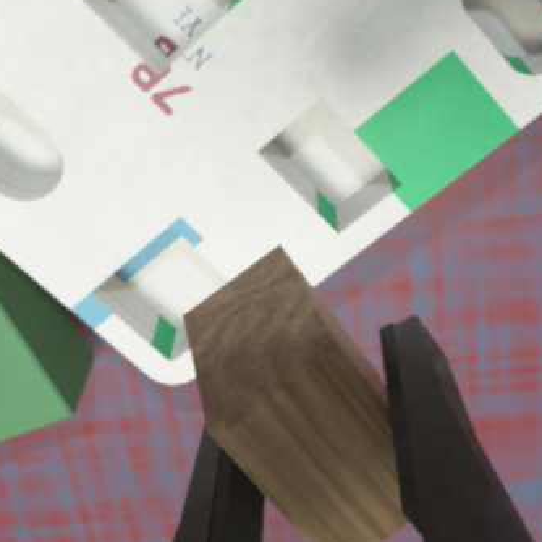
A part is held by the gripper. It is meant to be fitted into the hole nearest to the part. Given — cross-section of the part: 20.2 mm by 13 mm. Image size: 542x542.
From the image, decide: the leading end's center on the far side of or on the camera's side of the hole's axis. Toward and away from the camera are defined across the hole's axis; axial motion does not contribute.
camera's side
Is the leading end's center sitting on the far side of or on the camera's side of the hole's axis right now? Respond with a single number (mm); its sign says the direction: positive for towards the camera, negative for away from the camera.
6.1
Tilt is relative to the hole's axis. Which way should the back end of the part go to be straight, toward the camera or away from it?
Away from the camera, by 7°.
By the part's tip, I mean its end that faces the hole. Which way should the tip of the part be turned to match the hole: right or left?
Right
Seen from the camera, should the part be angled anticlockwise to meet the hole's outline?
Yes
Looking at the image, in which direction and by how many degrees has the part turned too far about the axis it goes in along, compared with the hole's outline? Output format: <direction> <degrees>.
clockwise 8
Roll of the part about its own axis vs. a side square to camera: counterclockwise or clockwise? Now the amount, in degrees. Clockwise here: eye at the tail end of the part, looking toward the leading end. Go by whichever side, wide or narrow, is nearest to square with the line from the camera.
counterclockwise, 13°
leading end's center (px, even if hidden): [281, 340]
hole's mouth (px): [330, 168]
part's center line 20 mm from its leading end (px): [326, 441]
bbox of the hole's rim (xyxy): [256, 97, 402, 234]
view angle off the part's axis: 29°
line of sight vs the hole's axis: 24°
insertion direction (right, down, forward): [0.01, -0.41, 0.91]
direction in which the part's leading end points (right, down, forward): [-0.21, -0.27, 0.94]
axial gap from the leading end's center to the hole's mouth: 62.1 mm
